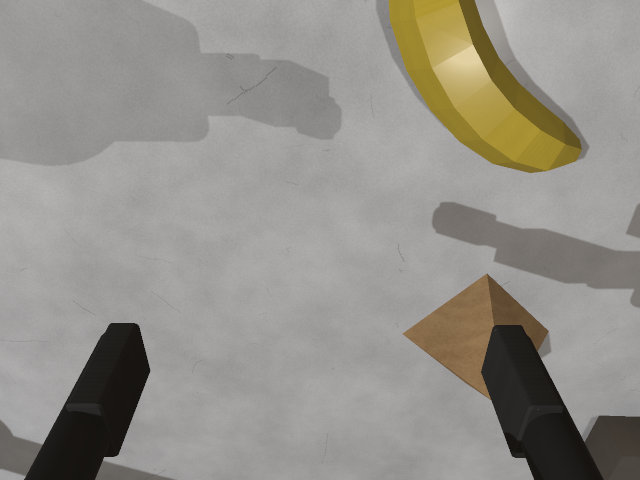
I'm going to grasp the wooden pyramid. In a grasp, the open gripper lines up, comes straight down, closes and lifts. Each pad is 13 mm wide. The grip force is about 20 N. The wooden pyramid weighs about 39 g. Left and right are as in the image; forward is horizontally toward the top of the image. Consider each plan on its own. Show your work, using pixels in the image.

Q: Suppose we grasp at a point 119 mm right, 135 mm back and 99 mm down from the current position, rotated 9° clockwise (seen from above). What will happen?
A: Open fingertips: [460, 389] and [599, 404]
Their height above the table: 27 mm
Way in: a finger hits the wooden pyramid at [464, 379].
Answer: A finger hits the wooden pyramid on the way in.

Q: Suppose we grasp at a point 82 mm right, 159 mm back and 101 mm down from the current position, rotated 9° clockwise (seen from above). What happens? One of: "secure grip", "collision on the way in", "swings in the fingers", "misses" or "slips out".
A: Open fingertips: [389, 413] and [524, 427]
Their height above the table: 25 mm
Way in: clear.
Between the pads: nothing. They close 19 mm to the side of it.
Answer: misses
